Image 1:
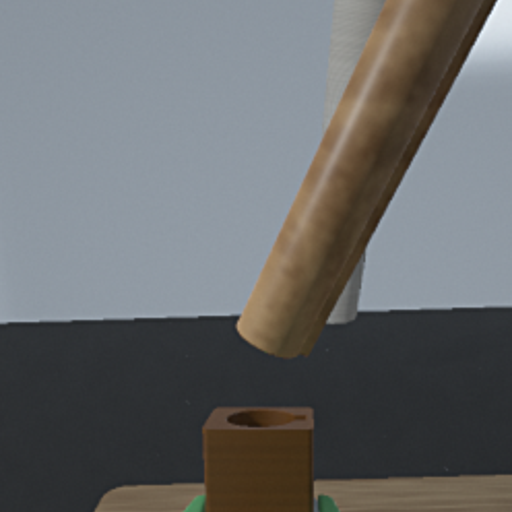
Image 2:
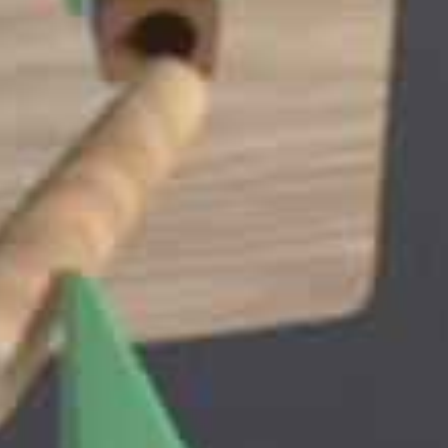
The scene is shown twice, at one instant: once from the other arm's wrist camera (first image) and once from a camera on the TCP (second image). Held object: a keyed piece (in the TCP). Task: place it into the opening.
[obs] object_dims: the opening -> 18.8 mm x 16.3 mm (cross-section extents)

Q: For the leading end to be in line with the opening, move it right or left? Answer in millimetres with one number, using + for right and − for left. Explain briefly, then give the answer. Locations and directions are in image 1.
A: Leading end at (267, 340), opening at (261, 417)
Gap along the axis ≈ 18.4 mm
Pushed straight in, it lands at (268, 416)
Its miss has a component of 7.3 px right
Scale that way ≈ 4.19 px/mm
Offset = 7.3 / 4.19 = 1.7 mm
Answer: -1.7

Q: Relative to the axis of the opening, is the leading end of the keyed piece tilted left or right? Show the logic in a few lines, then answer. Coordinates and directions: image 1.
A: Leading end at (267, 340)
50 mm back along its center line: (372, 125)
If it were straight, that would be at (264, 106)
The difference has a component of 103.1 px right
At about 4.85 px/mm, that's 103.1 / 4.85 = 21.3 mm
Its tail end leans asin(21.3 / 50) = 25° that way, so its leading end points left
Answer: Left

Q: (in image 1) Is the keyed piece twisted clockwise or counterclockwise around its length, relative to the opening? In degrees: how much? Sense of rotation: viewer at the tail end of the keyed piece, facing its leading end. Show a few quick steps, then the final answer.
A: Across its leading end, its midline runs from (231, 328) to (301, 351)
Matched to the opening, that would run from (231, 323) to (302, 357)
So it's rolled about 20° counterclockwise
Answer: 20° counterclockwise

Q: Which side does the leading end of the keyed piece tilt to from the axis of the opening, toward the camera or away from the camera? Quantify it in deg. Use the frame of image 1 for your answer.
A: 15° away
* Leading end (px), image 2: (168, 96)
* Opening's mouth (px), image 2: (161, 43)
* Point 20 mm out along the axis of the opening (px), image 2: (178, 97)
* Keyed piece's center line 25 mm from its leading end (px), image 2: (130, 145)
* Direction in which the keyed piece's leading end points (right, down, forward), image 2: [0.34, -0.34, 0.88]
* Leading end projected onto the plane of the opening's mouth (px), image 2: (152, 46)

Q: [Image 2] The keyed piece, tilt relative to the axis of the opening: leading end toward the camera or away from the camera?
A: Away

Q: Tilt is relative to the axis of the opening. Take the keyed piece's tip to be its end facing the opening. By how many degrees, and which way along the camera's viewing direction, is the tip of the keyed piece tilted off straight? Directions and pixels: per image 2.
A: 21° away from the camera

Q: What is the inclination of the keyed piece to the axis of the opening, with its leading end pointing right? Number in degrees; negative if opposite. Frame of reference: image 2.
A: 21

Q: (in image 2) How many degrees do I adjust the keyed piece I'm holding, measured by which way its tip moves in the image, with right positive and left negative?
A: -21°

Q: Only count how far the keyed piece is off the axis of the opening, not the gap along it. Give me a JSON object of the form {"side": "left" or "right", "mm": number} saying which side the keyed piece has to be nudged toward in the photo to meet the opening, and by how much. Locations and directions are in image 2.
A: {"side": "right", "mm": 1.8}

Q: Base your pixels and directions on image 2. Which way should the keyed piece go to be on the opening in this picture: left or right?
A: right
